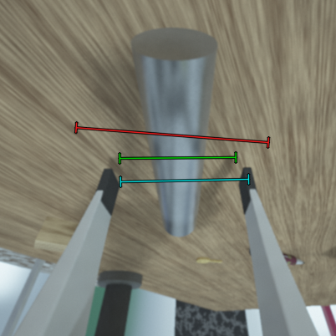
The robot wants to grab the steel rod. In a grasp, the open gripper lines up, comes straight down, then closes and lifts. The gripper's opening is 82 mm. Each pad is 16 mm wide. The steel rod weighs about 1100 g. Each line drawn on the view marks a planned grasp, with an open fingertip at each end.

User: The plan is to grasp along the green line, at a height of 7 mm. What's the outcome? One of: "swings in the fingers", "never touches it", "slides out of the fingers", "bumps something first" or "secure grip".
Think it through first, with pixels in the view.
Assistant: Open fingertips: (119, 158) and (235, 157)
Way in: clear.
The fingers overlap it by 26 mm from their tips.
Width at the pads: 34 mm
Once gripped, the pads press on it head-on.
Weight: about 1100 g
Center of mass: (178, 168), 0 mm horizontally from the middle of where it's gripped
The pads can hold that.
Answer: secure grip
